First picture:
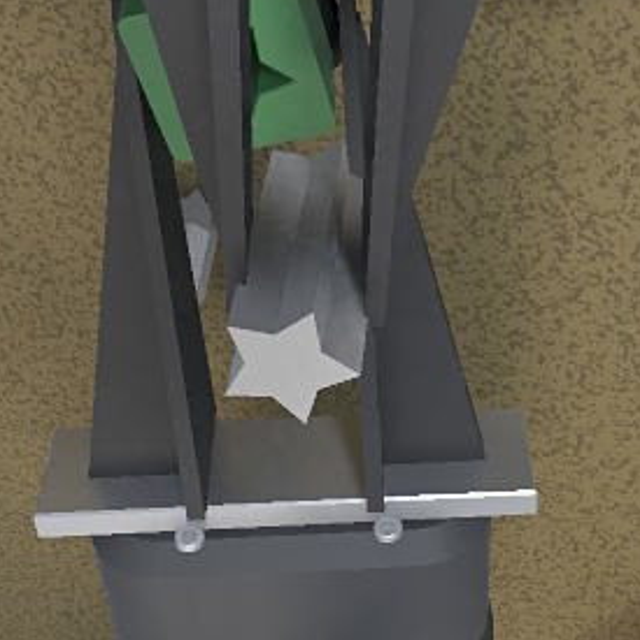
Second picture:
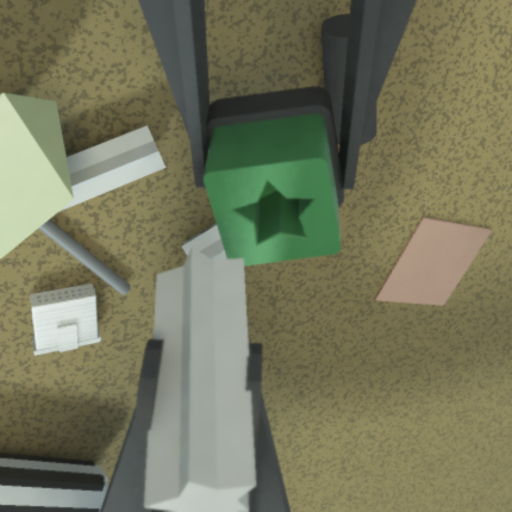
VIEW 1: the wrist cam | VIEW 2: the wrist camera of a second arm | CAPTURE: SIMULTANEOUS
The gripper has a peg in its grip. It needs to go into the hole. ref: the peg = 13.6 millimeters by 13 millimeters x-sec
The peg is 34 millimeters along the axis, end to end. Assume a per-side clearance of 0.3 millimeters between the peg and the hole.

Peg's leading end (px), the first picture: (321, 186)
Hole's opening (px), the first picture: (230, 77)
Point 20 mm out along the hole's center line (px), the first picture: (225, 180)
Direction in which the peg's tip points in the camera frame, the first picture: [0.03, -0.58, 0.81]
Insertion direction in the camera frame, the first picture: [-0.07, -0.71, 0.70]
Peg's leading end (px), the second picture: (203, 274)
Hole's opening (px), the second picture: (275, 215)
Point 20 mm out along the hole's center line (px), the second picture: (272, 294)
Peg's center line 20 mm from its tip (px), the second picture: (204, 393)
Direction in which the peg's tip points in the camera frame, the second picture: [-0.15, -0.71, 0.69]
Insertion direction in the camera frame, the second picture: [-0.06, -0.58, 0.82]
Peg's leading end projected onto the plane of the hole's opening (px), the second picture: (215, 202)
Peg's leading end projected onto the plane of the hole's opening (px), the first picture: (318, 92)
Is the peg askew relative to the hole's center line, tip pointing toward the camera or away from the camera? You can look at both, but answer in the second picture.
Toward
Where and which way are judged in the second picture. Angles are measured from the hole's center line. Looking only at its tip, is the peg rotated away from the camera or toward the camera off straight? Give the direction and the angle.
Toward the camera, 9°
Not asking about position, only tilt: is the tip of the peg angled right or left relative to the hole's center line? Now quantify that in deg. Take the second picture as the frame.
7° left
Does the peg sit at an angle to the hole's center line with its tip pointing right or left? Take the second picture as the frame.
Left
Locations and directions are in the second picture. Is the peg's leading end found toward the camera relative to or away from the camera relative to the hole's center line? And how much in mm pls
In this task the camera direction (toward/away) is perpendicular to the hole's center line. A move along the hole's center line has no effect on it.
1.9 mm toward
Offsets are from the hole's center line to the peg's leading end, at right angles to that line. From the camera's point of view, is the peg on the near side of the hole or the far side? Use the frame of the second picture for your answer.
The near side.
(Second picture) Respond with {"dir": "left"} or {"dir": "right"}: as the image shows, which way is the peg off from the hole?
{"dir": "left"}
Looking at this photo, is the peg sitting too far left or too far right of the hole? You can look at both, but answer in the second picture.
It's sitting too far left.
